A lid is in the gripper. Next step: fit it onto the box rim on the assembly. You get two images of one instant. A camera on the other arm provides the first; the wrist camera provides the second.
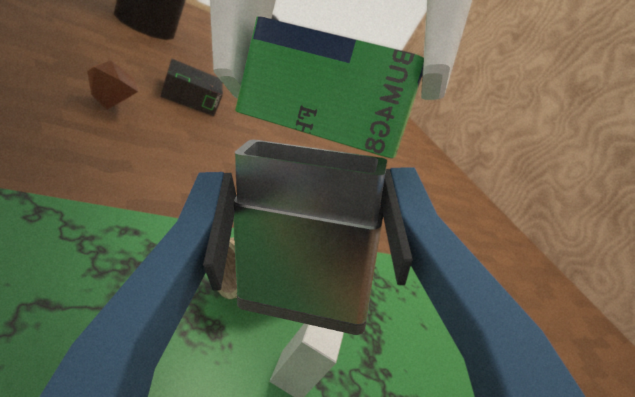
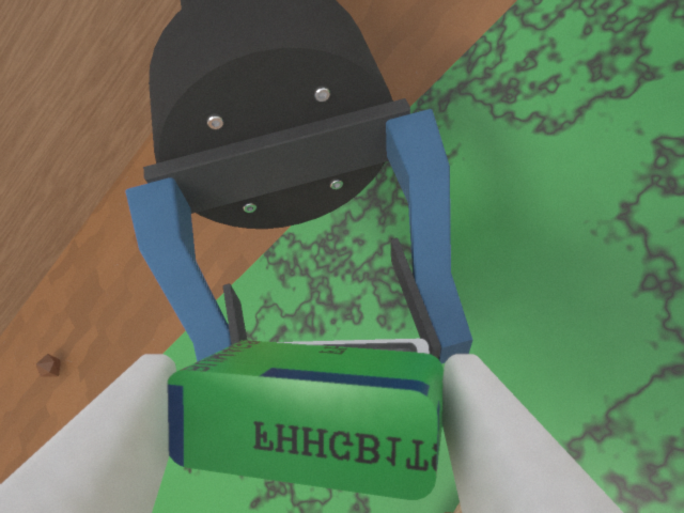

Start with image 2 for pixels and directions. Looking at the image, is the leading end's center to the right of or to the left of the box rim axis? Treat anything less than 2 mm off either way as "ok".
ok

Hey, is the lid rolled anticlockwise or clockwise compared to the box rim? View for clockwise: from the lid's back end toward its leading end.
Clockwise

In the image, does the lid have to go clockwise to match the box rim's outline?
No.

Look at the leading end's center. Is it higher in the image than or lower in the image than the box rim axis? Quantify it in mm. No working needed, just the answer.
Lower, 4 mm

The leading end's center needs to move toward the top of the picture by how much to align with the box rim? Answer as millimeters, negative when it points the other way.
4

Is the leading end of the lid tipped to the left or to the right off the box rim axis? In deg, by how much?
Right, 9 degrees

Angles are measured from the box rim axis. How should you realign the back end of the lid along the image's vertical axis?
Tilt it up
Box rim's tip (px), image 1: x=311, y=156
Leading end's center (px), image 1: x=315, y=134
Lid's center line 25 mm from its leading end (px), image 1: x=339, y=50
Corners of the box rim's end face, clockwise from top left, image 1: x=232, y=153, x=250, y=139, x=387, y=158, x=384, y=176
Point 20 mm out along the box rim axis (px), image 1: x=315, y=88
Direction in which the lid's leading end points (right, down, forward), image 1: [-0.27, 0.94, 0.21]
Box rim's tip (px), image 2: x=333, y=370
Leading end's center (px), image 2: x=331, y=386
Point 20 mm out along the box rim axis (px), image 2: x=322, y=364
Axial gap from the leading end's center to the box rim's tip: 6 mm
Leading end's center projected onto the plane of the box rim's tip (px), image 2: x=333, y=386
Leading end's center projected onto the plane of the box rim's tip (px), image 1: x=314, y=151

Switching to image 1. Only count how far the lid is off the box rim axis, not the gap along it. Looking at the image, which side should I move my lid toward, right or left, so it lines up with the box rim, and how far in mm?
Left, 1 mm

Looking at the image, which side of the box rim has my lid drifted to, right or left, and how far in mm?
Right, 1 mm

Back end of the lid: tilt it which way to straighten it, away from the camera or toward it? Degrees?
Toward the camera, 16°
